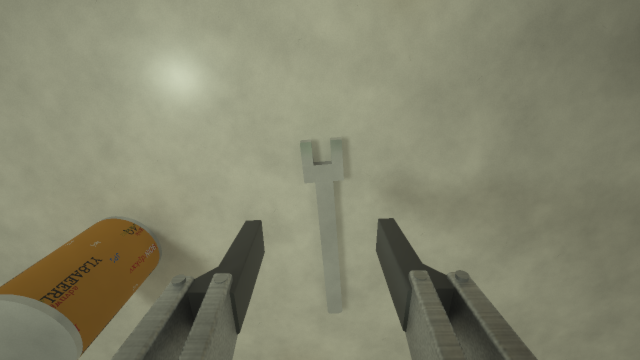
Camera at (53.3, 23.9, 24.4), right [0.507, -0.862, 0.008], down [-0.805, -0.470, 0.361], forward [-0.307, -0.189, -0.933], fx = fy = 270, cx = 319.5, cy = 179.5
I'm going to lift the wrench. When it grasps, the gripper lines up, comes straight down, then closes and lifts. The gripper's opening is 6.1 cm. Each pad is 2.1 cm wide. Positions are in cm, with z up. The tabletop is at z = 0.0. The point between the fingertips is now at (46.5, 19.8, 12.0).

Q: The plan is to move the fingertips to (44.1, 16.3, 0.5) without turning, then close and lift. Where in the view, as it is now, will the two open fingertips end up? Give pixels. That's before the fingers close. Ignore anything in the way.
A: (306, 204) and (368, 203)

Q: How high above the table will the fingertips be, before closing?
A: 0.5 cm

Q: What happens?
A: It's held firmly, and lifts cleanly.

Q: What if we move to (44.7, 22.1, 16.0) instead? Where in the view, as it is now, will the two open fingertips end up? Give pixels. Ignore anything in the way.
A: (172, 301) and (324, 299)

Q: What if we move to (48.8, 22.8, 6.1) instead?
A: (255, 145) and (343, 144)
